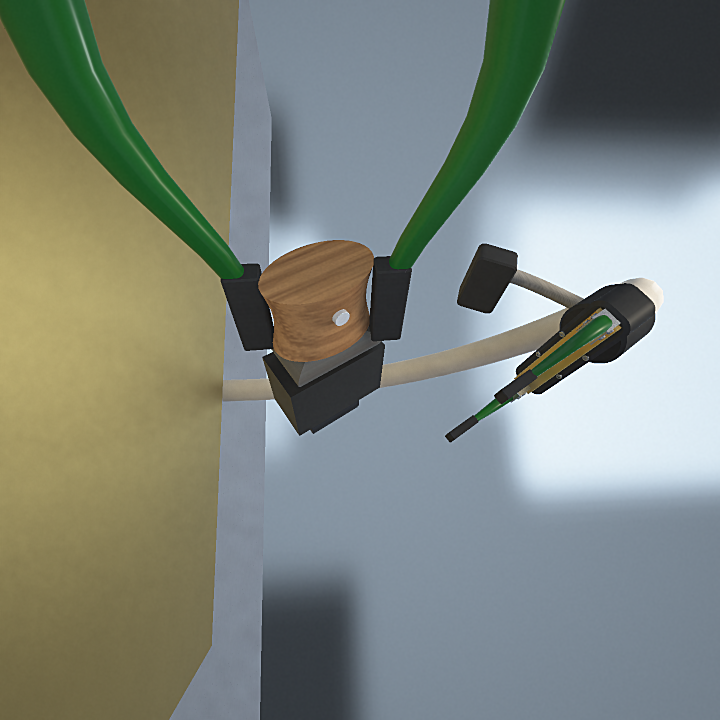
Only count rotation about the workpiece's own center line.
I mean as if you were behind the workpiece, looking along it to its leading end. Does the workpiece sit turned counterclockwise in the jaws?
Yes
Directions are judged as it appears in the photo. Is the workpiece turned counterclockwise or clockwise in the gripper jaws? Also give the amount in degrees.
Counterclockwise, 29 deg
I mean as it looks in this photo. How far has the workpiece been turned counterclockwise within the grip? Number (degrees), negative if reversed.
29
